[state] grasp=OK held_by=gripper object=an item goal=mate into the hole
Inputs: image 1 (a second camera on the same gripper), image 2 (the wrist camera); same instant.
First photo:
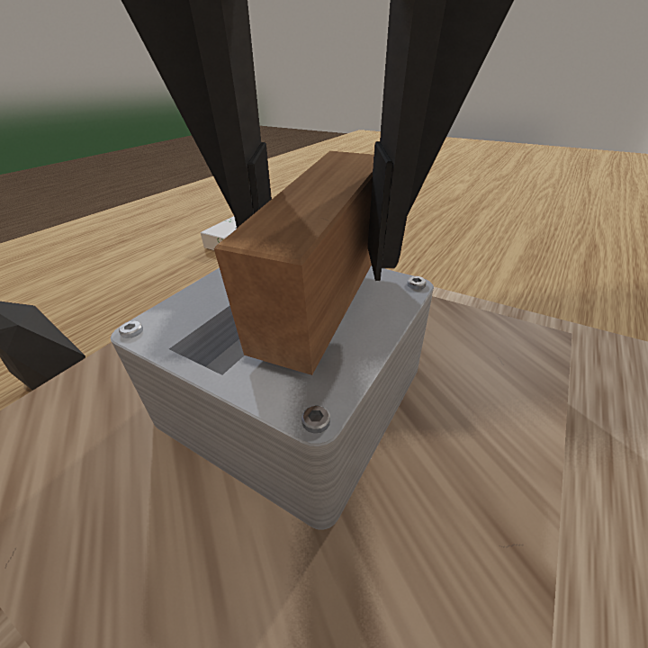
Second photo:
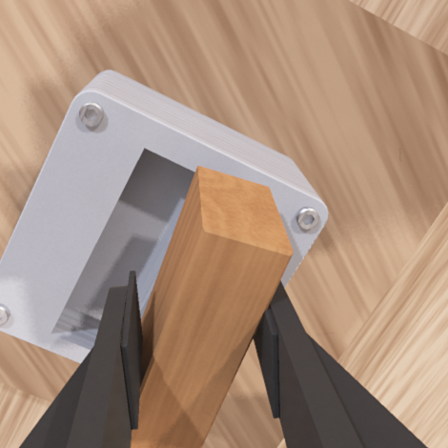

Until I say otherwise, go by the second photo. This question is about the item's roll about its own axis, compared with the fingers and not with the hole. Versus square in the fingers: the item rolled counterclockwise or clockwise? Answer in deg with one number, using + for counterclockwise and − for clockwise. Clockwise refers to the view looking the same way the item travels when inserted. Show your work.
Across its leading end, its midline runs from (163, 265) to (224, 282)
Square in the fingers, that would run from (161, 276) to (226, 272)
So it's rolled about 22° clockwise
So: -22
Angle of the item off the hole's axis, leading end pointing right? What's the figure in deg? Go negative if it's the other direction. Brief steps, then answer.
Leading end at (194, 274)
30 mm back along its center line: (197, 358)
If it were straight, that would be at (199, 348)
The difference has a component of 0.6 px left
At about 4.92 px/mm, that's 0.6 / 4.92 = 0.1 mm
Its rear end leans asin(0.1 / 30) = 0° that way
So: 0
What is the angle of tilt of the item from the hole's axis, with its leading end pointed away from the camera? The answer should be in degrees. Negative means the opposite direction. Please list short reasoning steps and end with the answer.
If it were straight, the item would be seen about 29° from end-on
It's seen about 34° from end-on
Its rear end leans 34 - 29 = 5° farther from the camera, so its leading end points closer to the camera
So: -5
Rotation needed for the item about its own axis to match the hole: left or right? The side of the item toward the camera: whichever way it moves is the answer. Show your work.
Across its leading end, its midline runs from (163, 265) to (224, 282)
Matched to the hole, that would run from (165, 261) to (222, 286)
So it's rolled about 9° left
So: Right
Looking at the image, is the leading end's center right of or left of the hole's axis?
Right
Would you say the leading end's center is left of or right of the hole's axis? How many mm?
17.3 mm right
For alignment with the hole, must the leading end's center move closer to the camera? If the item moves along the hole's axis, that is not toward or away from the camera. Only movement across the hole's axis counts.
Yes
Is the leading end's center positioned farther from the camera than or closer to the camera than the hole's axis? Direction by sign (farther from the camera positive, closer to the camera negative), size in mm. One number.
0.7
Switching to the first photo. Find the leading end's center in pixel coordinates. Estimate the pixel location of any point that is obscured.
(323, 294)
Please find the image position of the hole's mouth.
(268, 303)
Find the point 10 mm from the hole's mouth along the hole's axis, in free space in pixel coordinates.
(264, 274)
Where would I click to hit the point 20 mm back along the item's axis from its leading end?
(320, 231)
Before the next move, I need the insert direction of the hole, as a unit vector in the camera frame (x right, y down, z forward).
[0.02, 0.79, 0.61]
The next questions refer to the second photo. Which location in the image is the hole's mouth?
(127, 260)
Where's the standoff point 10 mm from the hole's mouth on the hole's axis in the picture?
(124, 279)
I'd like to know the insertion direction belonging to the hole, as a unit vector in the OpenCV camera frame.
[-0.01, -0.29, 0.96]
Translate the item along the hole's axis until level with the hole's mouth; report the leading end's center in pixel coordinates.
(193, 266)
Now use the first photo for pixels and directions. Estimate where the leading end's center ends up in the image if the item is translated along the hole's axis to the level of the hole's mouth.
(324, 307)
